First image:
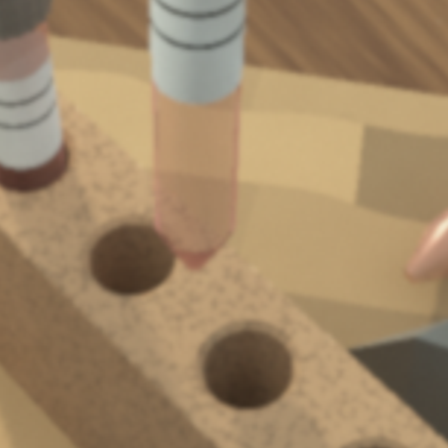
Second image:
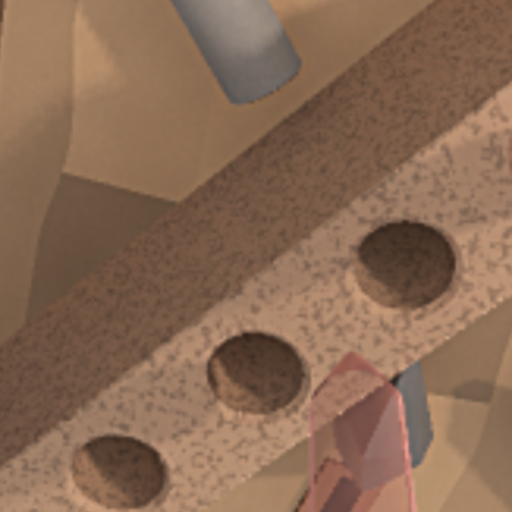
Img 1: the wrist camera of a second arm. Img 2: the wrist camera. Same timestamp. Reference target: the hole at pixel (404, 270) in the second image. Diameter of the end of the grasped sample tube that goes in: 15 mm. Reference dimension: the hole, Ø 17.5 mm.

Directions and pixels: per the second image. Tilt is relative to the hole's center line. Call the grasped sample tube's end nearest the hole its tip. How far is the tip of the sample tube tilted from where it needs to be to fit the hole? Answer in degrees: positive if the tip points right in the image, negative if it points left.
-2°

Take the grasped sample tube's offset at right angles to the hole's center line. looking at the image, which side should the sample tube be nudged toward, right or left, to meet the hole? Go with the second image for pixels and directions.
right

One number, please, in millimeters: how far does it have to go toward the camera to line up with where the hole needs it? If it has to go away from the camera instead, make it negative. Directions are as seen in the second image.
+12.2 mm

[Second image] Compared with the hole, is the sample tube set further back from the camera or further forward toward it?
Further back

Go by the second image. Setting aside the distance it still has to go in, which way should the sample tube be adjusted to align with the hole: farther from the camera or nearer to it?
Nearer

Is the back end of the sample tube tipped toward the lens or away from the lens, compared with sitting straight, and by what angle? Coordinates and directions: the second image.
Away from the lens, 2°
